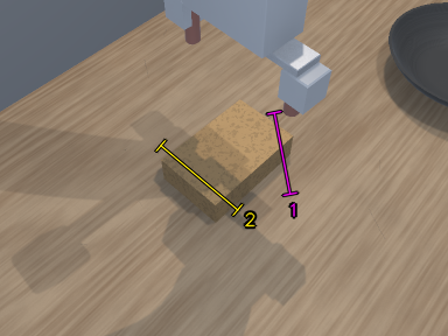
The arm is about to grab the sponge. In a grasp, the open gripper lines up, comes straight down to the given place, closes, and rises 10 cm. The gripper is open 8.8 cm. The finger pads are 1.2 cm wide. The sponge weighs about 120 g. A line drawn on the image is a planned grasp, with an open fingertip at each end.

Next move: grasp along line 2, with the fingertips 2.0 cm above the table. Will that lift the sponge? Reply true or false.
true
